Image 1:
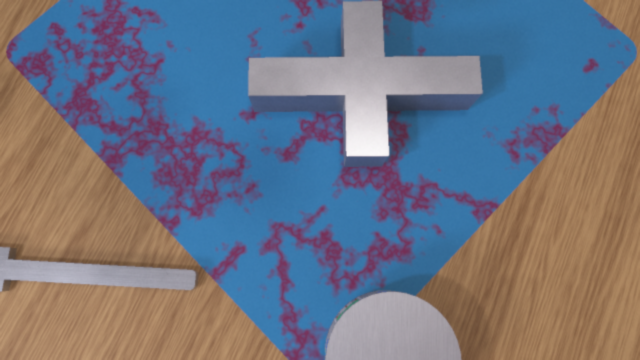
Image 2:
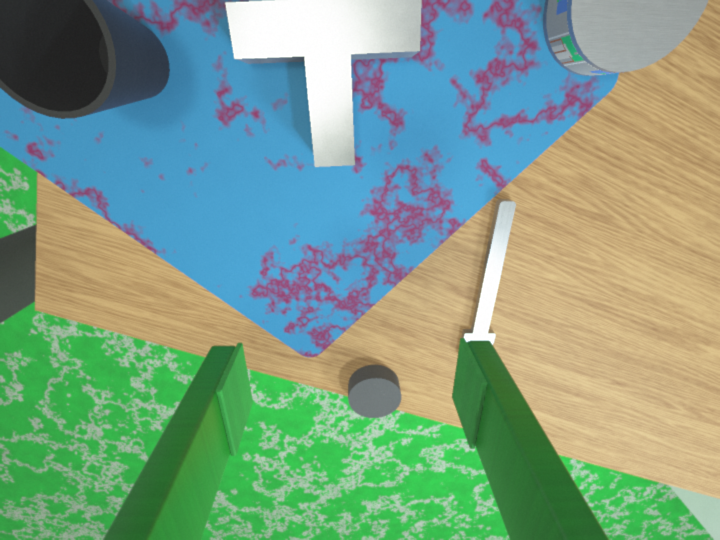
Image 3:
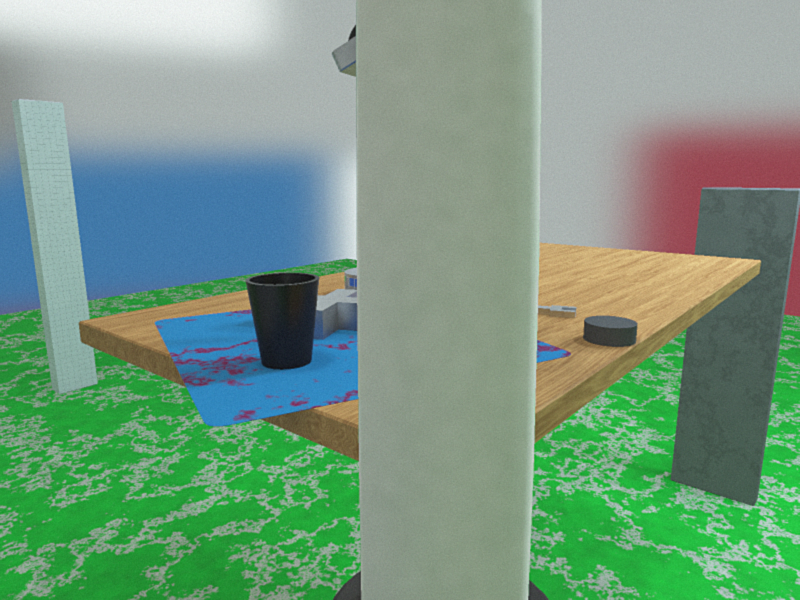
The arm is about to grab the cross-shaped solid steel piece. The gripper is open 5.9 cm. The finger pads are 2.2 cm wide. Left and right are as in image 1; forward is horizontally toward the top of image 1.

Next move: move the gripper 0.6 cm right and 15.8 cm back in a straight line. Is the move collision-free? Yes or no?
Yes
